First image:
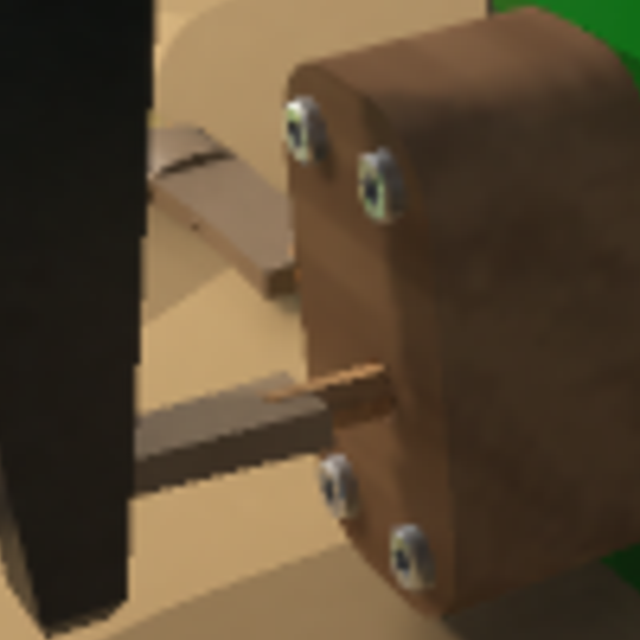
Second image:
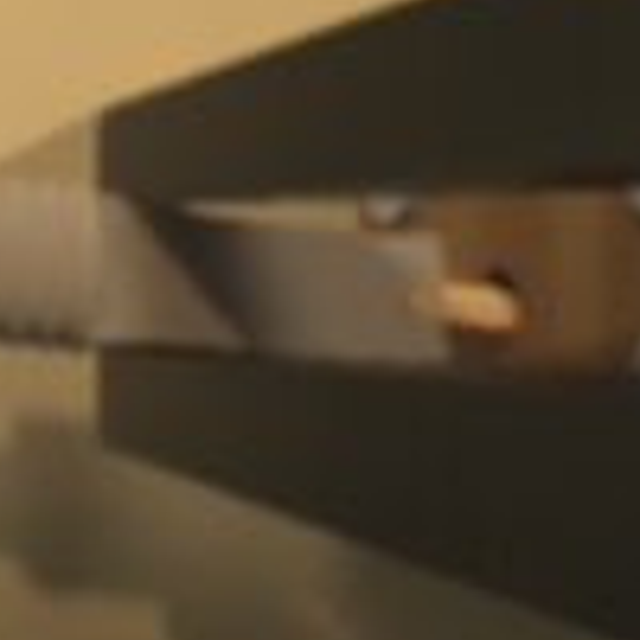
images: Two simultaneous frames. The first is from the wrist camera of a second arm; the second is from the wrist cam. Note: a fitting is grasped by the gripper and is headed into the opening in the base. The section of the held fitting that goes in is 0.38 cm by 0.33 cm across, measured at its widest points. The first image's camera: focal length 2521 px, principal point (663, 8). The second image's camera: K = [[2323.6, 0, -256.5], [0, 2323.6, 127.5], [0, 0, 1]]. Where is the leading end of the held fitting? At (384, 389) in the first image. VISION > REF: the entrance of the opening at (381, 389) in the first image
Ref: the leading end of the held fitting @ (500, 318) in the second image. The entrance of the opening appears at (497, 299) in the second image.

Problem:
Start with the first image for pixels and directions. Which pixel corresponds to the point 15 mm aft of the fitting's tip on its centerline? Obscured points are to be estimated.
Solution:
(175, 445)
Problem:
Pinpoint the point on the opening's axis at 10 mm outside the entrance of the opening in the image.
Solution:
(249, 432)
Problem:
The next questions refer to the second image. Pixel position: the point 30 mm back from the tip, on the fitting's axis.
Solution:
(105, 272)
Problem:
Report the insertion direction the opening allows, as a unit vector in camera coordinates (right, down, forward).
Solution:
[0.95, 0.03, 0.31]
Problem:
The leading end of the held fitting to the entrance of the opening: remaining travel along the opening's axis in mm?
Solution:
0.3 mm
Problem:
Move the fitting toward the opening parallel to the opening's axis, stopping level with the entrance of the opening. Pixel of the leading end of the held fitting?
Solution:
(504, 318)
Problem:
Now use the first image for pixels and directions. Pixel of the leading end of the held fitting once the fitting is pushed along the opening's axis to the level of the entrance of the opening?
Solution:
(388, 387)
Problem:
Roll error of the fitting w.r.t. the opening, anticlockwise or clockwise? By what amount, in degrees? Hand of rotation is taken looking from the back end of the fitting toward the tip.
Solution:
Can't tell exactly from this view: somewhere between 0.0° and 30.0° anticlockwise. I'd look again from closer, or from another side.
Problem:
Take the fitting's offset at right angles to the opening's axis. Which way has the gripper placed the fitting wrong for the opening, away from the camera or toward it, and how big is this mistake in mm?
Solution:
Toward the camera, 1.4 mm.
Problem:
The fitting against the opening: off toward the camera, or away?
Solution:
toward the camera
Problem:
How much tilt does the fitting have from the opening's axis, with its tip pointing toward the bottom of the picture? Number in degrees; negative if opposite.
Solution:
+3.0
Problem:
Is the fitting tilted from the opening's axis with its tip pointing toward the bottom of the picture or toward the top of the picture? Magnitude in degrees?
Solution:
down, 3.0°
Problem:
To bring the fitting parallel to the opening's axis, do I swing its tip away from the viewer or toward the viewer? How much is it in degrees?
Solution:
away, 4.5°
